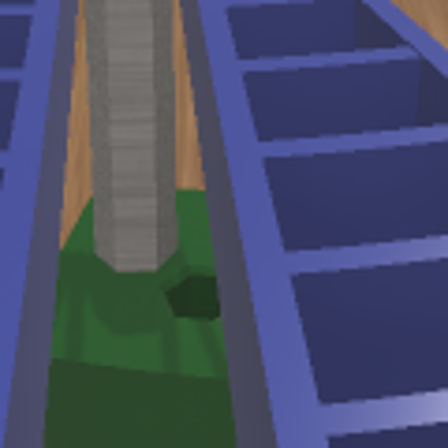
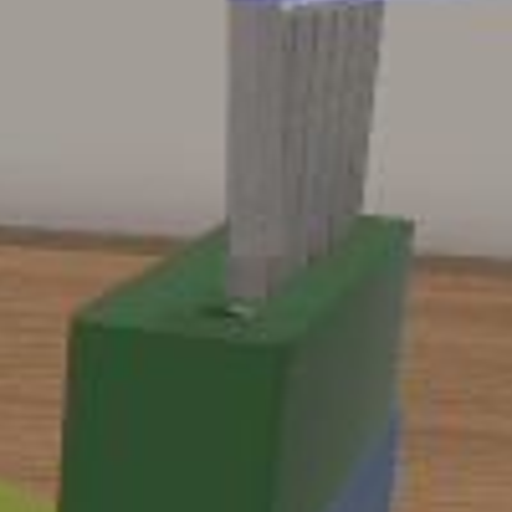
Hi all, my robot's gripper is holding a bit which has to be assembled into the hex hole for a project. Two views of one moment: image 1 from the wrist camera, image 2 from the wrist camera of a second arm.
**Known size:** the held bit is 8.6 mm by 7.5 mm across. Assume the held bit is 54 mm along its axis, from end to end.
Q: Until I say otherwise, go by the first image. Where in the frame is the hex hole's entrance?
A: [202, 291]
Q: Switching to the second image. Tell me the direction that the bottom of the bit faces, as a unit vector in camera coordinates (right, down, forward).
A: [0.04, 0.97, 0.22]
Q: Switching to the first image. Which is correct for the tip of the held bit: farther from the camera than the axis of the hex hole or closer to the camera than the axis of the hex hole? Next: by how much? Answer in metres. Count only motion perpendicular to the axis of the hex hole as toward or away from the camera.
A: Closer, 0.0033 m
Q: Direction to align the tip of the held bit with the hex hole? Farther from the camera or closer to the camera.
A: Farther
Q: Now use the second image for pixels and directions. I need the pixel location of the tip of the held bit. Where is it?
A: [254, 259]
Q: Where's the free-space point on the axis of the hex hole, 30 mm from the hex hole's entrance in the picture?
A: [240, 112]
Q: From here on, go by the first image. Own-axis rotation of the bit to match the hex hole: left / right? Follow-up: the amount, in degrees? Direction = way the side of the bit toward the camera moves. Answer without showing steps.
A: Left, 17 degrees
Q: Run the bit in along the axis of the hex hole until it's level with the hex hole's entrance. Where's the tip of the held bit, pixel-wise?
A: [143, 317]
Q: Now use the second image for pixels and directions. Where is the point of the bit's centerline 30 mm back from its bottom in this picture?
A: [254, 50]
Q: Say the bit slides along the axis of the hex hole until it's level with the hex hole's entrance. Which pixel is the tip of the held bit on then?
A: [248, 321]
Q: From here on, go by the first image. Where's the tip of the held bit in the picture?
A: [135, 254]
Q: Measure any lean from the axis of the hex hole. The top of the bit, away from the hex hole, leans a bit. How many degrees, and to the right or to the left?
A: 4° to the right
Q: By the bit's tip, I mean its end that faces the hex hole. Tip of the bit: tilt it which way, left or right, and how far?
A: 4° to the right
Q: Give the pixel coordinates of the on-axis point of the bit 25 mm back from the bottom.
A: [130, 48]
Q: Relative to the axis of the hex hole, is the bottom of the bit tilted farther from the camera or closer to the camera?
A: Closer
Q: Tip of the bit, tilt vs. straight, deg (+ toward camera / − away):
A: 5°
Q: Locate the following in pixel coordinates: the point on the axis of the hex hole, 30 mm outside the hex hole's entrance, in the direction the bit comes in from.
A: [182, 73]
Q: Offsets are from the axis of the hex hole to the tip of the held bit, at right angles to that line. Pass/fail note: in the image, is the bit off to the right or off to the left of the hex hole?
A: Off to the left
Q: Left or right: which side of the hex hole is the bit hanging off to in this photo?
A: left
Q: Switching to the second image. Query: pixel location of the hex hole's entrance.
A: [222, 311]
